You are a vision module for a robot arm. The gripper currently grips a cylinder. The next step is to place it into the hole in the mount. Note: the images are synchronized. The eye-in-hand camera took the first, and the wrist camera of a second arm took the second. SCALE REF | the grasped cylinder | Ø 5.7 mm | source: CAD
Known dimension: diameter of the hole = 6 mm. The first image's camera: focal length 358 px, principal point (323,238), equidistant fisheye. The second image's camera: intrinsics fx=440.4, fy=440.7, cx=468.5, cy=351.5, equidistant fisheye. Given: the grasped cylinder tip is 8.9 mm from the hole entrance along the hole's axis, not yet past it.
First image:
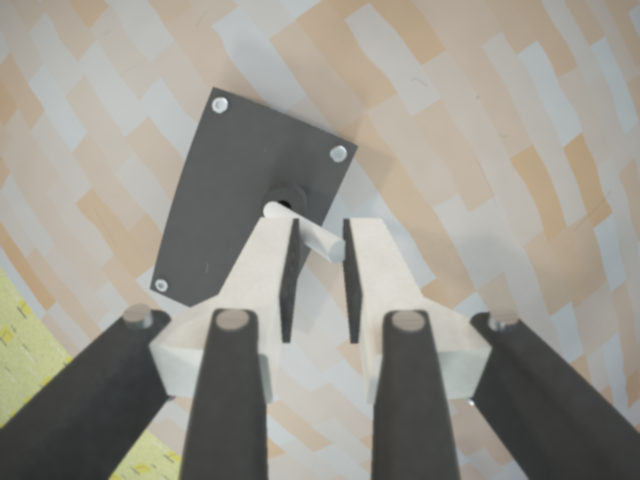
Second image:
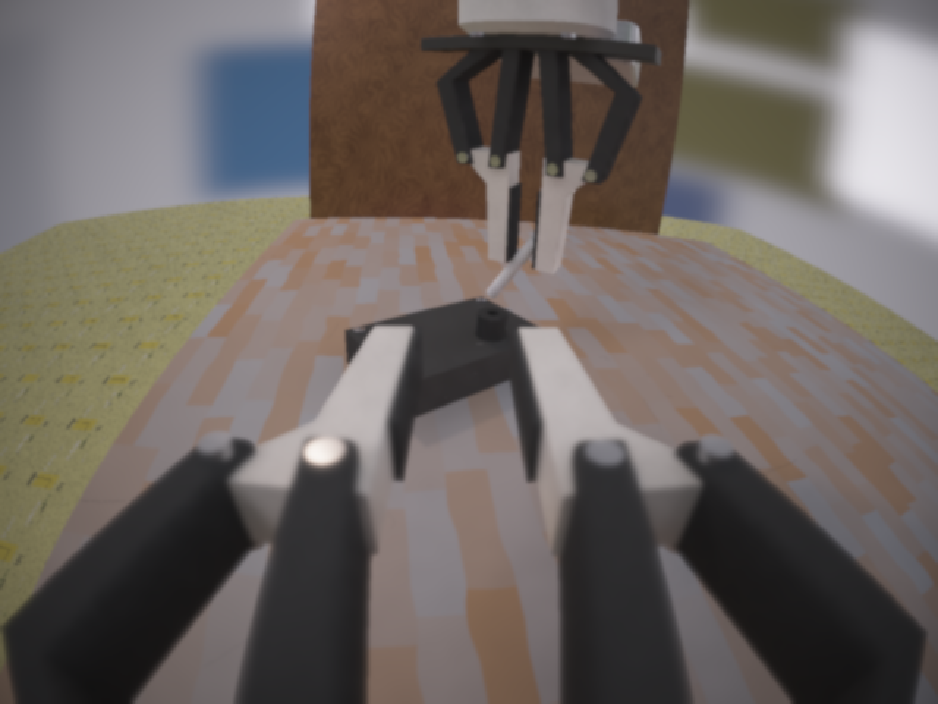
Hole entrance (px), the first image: (282,208)
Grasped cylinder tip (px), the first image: (272,210)
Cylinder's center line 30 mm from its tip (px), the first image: (323,242)
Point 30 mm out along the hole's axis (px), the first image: (270,235)
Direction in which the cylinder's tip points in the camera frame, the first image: [-0.53, -0.32, 0.78]
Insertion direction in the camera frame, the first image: [0.00, -0.31, 0.95]
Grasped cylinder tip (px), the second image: (491,294)
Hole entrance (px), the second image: (492,313)
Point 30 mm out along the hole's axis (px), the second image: (498,253)
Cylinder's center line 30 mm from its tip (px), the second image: (527,250)
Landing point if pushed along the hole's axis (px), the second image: (489,310)
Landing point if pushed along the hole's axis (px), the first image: (275,204)
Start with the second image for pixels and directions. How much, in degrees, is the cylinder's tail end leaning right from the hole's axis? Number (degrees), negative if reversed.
28
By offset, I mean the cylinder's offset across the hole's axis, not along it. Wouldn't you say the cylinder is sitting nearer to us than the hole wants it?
No
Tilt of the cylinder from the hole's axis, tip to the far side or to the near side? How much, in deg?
Far side, 17 deg
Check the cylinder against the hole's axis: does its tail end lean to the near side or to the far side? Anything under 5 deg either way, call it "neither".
Near side
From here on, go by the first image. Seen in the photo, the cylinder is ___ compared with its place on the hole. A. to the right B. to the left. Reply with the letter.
B
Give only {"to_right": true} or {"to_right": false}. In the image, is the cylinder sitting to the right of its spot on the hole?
{"to_right": false}
